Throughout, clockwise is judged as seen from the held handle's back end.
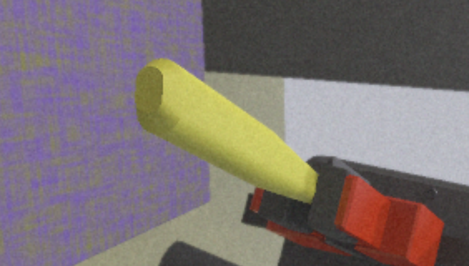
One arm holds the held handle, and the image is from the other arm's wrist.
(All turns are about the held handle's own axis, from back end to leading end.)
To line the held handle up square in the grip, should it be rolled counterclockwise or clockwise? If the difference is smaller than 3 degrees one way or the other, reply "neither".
Counterclockwise

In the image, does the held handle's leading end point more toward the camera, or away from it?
Toward

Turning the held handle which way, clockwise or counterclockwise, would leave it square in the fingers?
Counterclockwise
